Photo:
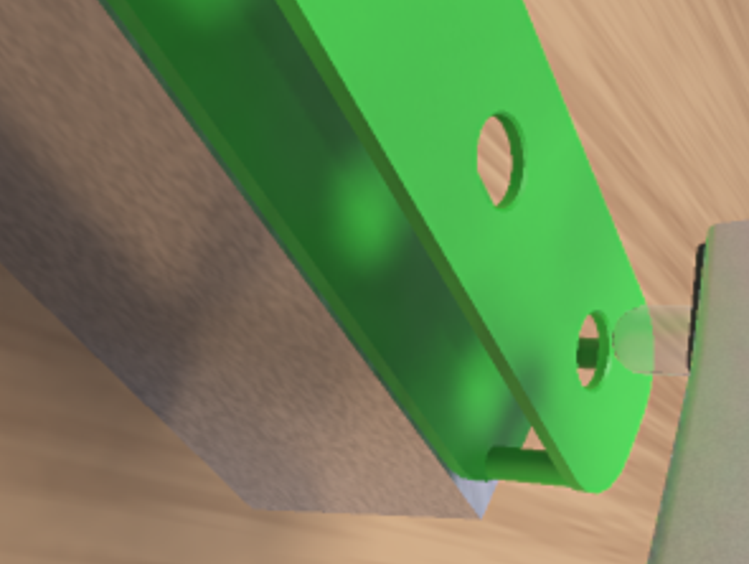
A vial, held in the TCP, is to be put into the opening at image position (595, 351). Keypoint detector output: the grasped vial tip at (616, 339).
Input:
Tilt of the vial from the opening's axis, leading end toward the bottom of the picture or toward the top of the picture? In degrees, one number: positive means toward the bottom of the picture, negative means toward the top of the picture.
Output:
2

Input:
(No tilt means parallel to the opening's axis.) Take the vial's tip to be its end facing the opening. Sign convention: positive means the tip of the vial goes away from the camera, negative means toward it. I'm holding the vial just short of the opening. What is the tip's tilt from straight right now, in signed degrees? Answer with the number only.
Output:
6

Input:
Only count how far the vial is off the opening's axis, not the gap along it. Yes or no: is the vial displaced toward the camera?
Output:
Yes

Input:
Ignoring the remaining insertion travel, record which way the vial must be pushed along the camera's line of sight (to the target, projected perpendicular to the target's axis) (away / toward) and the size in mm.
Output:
Away, 17.4 mm

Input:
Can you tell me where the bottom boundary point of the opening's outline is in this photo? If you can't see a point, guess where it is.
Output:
(592, 389)

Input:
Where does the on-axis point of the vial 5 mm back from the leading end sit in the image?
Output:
(653, 340)

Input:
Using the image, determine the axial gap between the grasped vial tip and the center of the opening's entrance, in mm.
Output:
10.9 mm

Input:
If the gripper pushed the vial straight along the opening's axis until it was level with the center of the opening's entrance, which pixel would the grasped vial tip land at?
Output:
(535, 333)

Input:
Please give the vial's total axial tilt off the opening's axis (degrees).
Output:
6°
